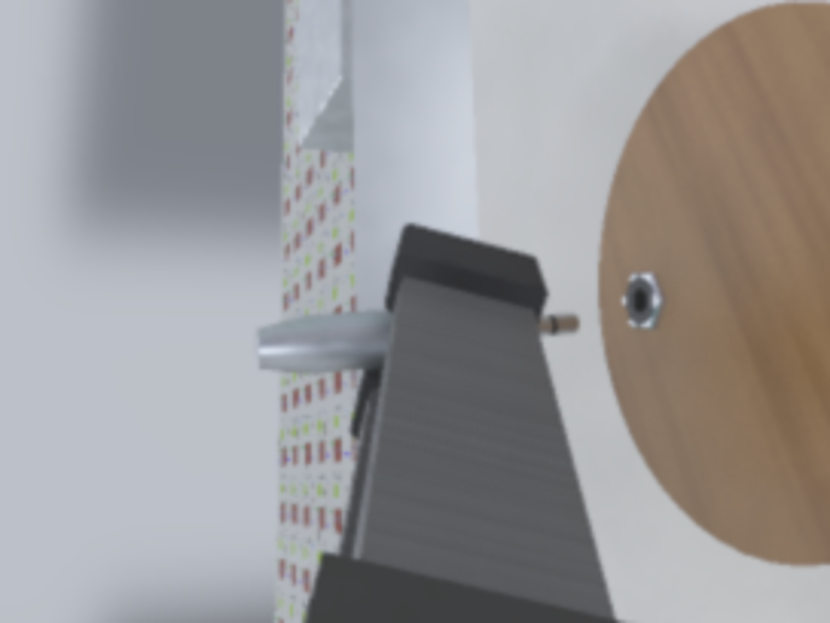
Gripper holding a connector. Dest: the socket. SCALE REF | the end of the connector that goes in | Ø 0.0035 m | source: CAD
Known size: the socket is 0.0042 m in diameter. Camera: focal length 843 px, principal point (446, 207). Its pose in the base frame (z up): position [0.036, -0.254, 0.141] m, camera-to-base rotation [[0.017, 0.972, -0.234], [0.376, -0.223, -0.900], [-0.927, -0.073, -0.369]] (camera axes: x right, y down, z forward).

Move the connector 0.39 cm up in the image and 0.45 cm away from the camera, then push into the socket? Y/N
No. That move goes the wrong way. Tilt the connector's rear end 5° up in the image and 3° towards the camera, pivoting on its tip. Shift the connector 0.39 cm up in the image and 0.45 cm towards the camera. Then guide it straight in.

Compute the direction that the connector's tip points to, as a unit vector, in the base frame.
[-0.09, 0.06, -0.99]

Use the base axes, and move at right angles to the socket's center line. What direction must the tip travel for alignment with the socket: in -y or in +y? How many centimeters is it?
0.49 cm +y

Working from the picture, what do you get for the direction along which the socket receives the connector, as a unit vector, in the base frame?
[0.00, 0.00, -1.00]

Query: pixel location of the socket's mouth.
(640, 300)

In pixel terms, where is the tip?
(576, 323)

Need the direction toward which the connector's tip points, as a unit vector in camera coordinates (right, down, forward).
[0.94, -0.03, 0.33]

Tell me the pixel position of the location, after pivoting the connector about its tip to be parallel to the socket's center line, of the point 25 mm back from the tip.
(431, 319)

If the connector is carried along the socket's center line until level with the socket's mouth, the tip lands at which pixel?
(624, 324)

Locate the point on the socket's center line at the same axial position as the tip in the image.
(591, 298)

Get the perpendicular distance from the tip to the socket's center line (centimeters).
0.59
